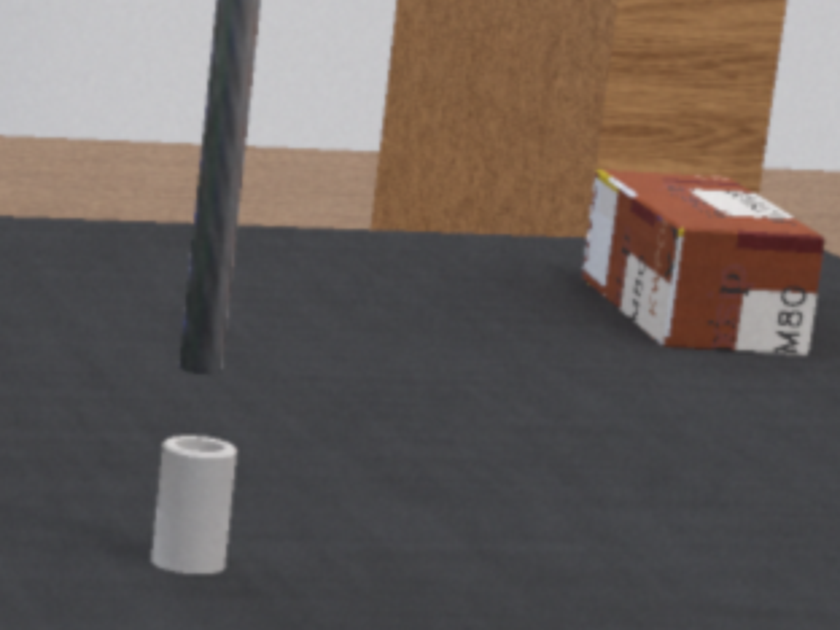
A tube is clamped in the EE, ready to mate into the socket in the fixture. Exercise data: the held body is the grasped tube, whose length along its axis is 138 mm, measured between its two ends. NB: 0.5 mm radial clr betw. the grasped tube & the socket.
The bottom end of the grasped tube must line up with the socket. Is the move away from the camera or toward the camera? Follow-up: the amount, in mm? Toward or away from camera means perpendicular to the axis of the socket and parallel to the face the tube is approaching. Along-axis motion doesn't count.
Toward, 5.7 mm
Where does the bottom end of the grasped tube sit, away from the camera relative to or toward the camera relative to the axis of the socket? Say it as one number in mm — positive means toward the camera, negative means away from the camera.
-5.7
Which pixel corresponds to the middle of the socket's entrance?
(199, 445)
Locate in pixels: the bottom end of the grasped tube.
(200, 368)
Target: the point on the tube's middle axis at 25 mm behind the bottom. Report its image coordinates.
(217, 209)
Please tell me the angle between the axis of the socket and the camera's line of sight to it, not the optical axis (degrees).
75.7 degrees
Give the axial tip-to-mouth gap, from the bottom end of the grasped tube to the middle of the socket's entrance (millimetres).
10.6 mm
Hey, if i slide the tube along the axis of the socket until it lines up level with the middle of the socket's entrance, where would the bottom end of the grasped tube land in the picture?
(194, 435)
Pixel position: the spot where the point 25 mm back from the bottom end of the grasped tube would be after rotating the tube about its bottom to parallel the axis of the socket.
(216, 208)
